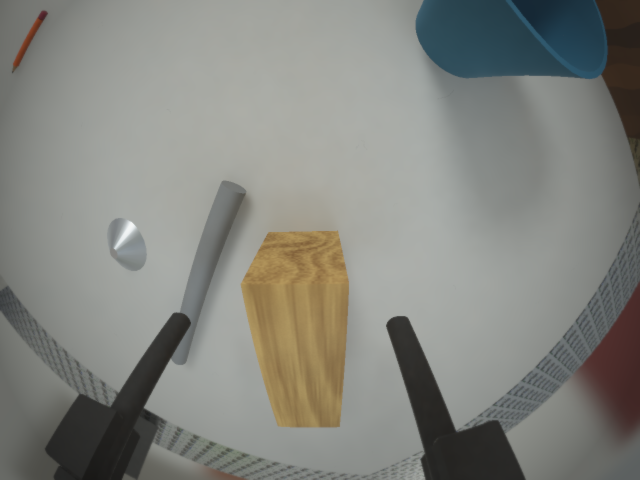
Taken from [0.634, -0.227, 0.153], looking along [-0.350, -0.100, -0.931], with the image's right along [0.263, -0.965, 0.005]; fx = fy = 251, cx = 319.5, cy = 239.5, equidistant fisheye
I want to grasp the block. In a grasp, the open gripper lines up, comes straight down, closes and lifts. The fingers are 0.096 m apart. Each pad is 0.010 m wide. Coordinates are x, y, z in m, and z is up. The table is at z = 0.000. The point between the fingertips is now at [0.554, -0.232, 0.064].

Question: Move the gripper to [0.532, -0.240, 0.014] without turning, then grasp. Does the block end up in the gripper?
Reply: Yes

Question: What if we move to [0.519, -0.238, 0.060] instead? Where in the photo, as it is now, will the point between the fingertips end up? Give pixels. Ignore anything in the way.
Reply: [284, 366]

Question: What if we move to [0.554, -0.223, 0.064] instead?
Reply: [265, 321]

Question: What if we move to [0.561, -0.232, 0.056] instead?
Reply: [288, 303]

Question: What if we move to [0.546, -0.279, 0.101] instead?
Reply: [382, 413]

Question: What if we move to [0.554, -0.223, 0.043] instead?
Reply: [271, 296]

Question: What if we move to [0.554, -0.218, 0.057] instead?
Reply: [257, 309]

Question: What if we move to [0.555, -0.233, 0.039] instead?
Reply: [292, 294]
